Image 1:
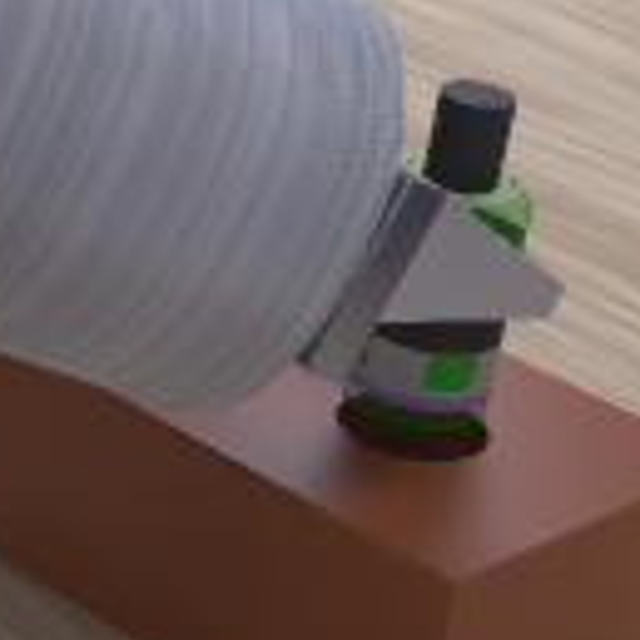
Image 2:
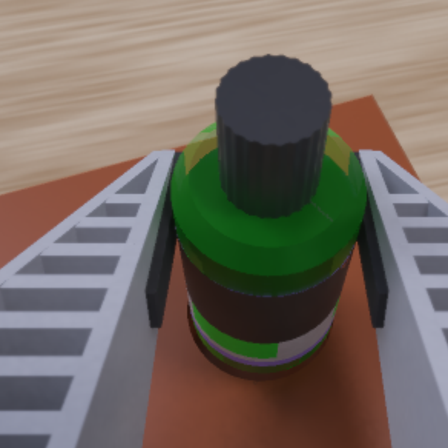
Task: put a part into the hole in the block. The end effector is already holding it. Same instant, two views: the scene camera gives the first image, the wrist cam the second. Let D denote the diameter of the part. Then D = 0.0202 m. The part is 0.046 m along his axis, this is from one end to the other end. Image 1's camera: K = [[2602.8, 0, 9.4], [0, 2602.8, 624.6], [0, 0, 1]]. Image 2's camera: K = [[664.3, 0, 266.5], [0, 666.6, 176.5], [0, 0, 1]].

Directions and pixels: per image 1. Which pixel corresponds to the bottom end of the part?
(410, 410)

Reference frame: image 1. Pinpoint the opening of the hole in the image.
(412, 425)

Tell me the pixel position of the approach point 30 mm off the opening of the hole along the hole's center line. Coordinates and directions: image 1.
(453, 224)

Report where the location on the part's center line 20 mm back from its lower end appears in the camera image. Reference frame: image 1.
(438, 278)

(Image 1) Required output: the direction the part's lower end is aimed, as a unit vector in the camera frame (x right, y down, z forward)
[-0.11, 0.84, 0.53]

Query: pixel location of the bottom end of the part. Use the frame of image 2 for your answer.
(262, 307)

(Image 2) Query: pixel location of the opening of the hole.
(260, 307)

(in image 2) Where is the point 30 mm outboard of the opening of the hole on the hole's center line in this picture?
(259, 201)

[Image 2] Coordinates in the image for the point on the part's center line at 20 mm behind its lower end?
(265, 242)

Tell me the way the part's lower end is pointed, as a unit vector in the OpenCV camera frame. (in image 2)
[-0.03, 0.55, 0.83]

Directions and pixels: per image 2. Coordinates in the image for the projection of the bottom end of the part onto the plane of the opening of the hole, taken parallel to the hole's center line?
(262, 314)

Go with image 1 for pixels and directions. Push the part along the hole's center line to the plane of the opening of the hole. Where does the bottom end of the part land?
(407, 426)

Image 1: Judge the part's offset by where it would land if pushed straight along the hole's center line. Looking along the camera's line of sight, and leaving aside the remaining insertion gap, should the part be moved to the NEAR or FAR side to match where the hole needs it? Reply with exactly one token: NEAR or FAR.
FAR

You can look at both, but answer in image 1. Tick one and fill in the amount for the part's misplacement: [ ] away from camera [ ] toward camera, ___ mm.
Toward camera, 0.8 mm

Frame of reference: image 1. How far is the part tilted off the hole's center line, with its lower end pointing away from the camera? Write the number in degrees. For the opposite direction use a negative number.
1.1

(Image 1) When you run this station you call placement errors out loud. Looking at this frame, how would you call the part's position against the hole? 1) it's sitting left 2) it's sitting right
1

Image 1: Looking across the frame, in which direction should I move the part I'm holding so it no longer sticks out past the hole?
To the right.

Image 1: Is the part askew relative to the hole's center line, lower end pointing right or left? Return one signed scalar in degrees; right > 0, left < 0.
-0.8

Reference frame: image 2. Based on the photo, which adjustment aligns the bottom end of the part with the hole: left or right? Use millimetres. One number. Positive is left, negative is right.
0.2

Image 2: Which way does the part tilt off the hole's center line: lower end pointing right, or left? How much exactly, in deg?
Left, 1.4 degrees

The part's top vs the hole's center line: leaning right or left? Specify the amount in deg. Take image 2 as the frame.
Right, 1.4 degrees
